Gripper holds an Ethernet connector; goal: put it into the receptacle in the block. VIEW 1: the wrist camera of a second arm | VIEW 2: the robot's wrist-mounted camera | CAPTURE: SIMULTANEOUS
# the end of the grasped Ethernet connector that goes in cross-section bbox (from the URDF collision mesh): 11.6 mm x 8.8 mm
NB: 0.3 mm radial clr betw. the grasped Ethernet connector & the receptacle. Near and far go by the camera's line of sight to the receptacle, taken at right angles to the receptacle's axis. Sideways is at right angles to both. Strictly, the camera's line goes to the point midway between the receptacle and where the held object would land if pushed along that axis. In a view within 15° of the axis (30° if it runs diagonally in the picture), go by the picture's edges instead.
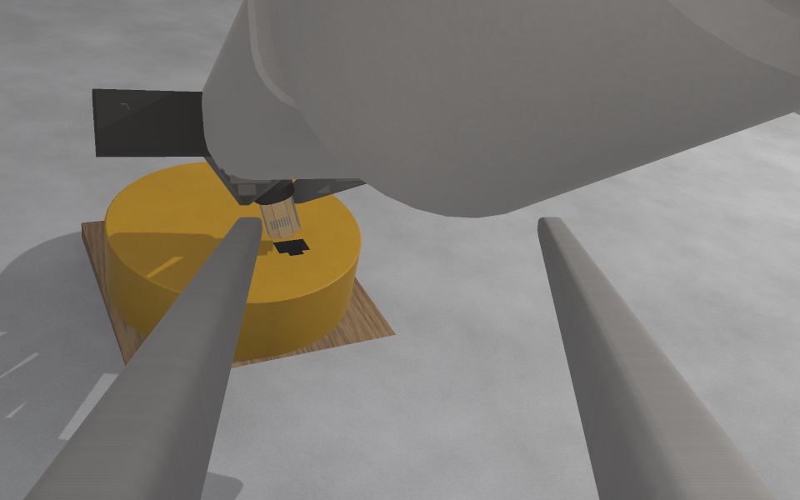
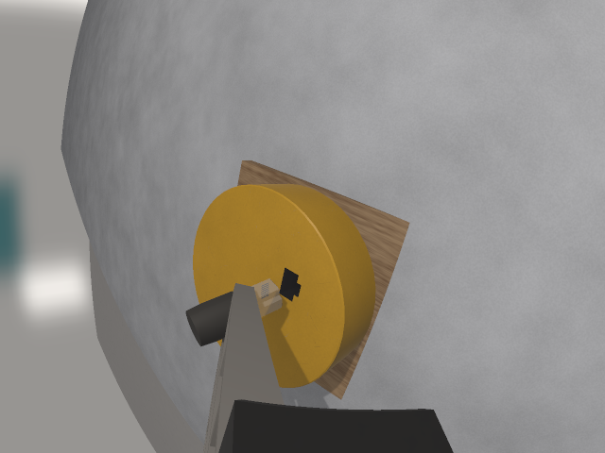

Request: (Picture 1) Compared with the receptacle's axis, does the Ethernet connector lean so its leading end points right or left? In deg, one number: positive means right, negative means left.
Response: 20

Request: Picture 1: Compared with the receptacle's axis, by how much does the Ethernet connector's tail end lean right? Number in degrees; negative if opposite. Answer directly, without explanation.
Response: -20

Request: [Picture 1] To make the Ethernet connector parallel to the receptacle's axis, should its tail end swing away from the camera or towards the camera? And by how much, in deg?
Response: 5° towards

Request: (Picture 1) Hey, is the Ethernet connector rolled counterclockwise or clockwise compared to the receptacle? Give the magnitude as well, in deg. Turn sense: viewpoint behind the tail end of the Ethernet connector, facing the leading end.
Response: 7° clockwise

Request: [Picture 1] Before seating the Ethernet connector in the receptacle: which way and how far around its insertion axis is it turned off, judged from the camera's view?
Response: clockwise 7°

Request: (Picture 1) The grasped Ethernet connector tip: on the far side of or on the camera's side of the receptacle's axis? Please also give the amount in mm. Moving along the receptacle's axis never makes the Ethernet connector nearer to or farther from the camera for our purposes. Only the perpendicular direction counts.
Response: 0 mm

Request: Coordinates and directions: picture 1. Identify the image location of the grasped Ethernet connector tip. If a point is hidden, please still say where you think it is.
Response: (284, 231)

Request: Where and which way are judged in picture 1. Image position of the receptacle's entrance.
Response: (291, 246)

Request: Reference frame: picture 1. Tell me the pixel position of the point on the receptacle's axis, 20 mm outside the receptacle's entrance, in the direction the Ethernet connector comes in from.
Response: (297, 200)

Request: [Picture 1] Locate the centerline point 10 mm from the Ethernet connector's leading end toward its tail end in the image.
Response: (277, 208)

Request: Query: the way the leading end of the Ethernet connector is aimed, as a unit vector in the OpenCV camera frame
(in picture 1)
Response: [0.16, 0.85, 0.50]

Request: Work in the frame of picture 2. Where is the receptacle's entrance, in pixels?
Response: (288, 284)

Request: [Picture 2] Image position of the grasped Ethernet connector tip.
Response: (274, 293)

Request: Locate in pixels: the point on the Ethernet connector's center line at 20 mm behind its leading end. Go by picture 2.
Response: (228, 314)

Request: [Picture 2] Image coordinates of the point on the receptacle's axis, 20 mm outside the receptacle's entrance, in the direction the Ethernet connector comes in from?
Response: (251, 298)

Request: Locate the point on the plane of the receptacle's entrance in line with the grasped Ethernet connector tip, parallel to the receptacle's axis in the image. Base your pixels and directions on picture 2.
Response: (284, 289)

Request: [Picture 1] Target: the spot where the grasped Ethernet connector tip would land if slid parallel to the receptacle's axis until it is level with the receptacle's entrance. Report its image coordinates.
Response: (282, 245)

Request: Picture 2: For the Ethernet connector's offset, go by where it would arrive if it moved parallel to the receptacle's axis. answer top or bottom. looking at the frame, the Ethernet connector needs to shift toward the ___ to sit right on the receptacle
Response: top

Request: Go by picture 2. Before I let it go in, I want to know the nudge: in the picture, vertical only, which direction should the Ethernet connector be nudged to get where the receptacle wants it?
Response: Up

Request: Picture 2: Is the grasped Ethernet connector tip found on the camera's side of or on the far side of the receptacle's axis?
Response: Far side
